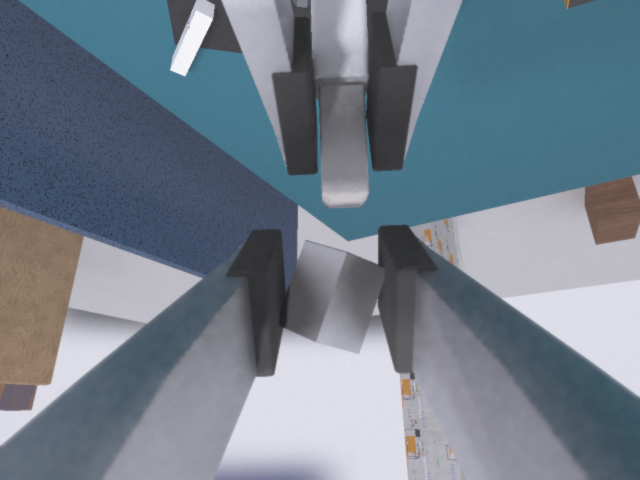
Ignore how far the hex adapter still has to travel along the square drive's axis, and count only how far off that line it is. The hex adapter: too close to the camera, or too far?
Too close

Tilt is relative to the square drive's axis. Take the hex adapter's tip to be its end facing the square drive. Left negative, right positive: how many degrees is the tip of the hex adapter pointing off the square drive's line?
21°

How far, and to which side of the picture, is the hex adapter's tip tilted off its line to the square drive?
21° to the right

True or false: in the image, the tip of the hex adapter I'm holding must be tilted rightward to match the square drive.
False
